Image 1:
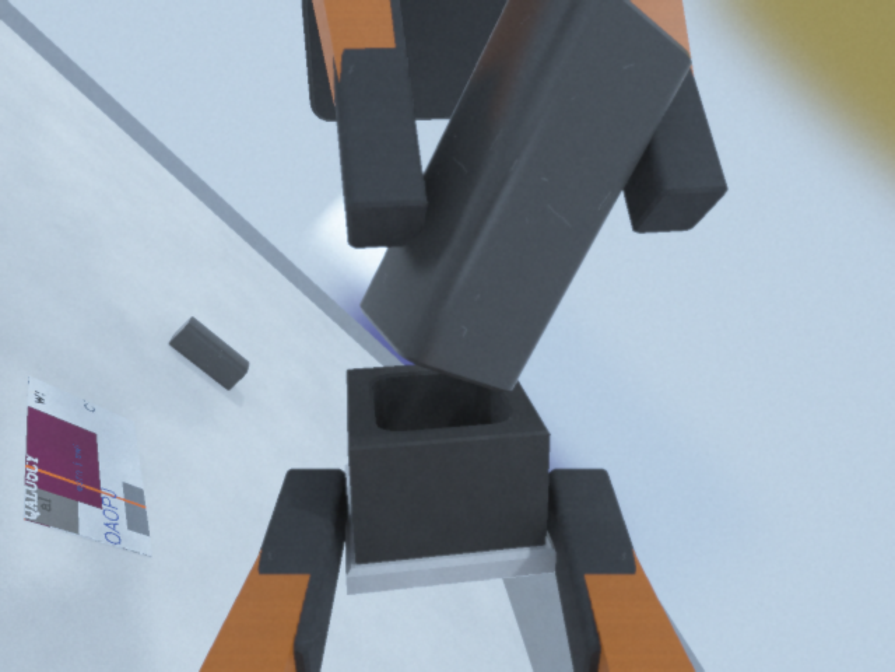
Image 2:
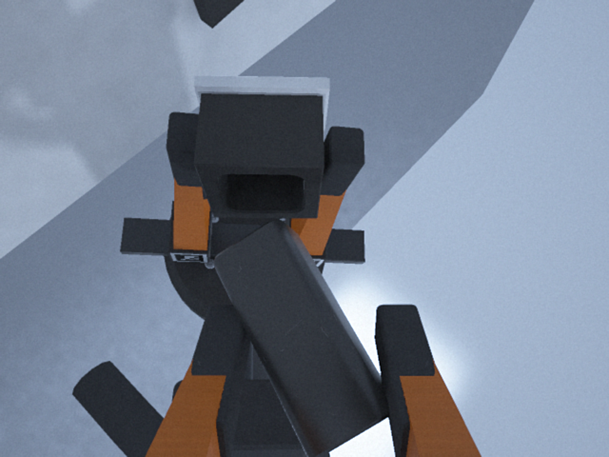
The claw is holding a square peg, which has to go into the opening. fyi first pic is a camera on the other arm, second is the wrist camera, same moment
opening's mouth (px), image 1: [437, 396]
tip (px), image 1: [432, 350]
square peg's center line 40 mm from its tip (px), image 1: [569, 86]
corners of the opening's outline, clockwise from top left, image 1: [371, 375], [487, 367], [514, 420], [376, 431]
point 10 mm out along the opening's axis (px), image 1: [436, 337]
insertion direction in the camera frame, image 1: [0.01, 0.94, 0.34]
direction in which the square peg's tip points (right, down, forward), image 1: [-0.45, 0.87, 0.20]
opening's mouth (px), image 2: [262, 195]
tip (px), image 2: [256, 246]
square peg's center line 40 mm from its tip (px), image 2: [335, 393]
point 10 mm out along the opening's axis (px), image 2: [261, 232]
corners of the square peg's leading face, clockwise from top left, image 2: [210, 258], [275, 216], [297, 236], [241, 272]
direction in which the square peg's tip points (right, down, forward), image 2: [-0.48, -0.80, 0.37]
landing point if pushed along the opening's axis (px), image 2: [258, 208]
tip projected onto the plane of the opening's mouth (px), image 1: [434, 418]
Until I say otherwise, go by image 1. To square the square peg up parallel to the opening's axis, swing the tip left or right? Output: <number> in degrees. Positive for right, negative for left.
28
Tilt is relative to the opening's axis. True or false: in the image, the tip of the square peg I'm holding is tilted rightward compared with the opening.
False
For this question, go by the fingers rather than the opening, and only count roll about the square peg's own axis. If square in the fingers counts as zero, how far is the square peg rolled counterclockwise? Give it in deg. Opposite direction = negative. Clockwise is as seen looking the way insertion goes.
17
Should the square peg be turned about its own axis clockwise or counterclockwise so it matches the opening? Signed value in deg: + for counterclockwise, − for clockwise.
-19
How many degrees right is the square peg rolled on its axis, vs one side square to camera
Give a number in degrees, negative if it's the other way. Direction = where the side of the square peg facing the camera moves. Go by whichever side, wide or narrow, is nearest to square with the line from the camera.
34
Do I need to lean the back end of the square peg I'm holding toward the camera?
Yes.
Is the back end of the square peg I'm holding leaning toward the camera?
No.
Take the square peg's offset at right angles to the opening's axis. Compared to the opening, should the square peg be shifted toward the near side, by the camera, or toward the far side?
Toward the far side, 8 mm.
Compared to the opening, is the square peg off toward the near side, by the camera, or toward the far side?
Toward the near side, 8 mm.
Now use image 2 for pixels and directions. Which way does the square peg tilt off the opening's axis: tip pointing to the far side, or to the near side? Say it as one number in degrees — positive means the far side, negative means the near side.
5
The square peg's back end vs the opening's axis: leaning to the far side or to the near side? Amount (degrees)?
near side, 5 degrees
